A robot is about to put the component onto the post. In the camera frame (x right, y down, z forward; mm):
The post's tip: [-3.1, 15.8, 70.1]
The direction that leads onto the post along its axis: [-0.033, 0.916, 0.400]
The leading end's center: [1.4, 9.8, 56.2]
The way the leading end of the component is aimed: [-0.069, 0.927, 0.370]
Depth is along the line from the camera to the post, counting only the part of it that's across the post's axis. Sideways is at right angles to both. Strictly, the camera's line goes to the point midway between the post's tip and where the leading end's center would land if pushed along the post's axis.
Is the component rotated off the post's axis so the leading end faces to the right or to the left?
Left
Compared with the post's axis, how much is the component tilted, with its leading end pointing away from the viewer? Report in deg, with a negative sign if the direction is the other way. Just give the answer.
-2
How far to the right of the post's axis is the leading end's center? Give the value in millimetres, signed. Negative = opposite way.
4.2
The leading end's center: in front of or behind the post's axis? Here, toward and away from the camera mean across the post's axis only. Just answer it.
In front
